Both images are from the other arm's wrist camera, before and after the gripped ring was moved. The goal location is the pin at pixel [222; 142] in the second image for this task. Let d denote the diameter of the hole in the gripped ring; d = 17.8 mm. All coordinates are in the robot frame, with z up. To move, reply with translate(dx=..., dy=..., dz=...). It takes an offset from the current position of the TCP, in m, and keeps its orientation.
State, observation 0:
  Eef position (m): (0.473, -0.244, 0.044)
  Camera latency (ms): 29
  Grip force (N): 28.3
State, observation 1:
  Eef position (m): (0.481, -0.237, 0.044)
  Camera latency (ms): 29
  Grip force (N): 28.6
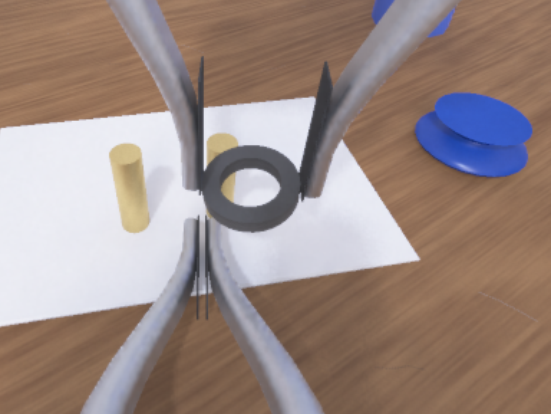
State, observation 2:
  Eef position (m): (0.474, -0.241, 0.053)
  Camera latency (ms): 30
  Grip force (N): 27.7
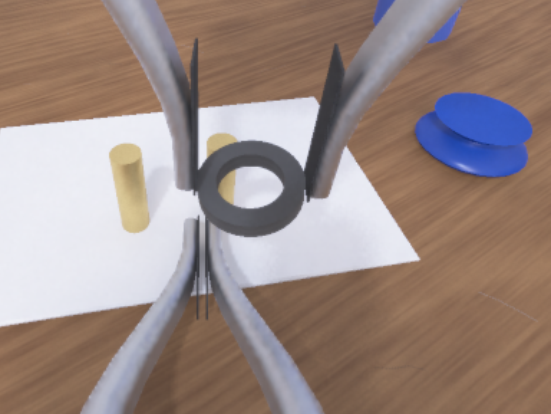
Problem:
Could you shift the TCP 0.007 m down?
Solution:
translate(dx=0.000, dy=0.000, dz=-0.007)
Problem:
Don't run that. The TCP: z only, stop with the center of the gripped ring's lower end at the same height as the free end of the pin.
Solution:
translate(dx=0.000, dy=0.000, dz=-0.011)
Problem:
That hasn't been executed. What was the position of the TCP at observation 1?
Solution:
(0.481, -0.237, 0.044)
